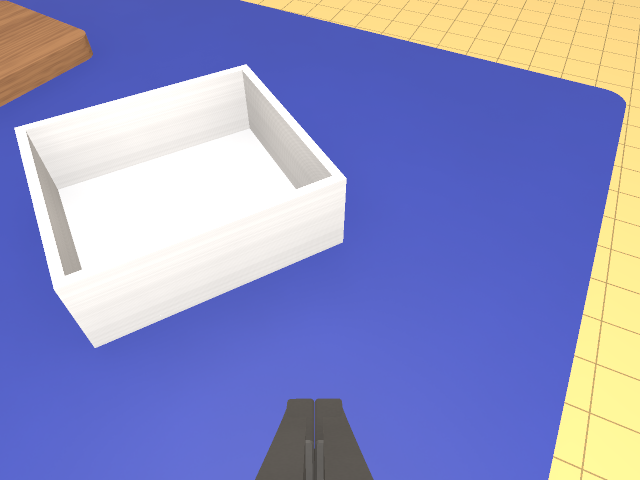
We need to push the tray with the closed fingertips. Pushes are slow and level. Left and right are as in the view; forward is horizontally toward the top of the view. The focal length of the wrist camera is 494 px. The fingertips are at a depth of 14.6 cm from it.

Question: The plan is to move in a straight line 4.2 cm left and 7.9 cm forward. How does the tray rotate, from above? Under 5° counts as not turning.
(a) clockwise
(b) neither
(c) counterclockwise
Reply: b
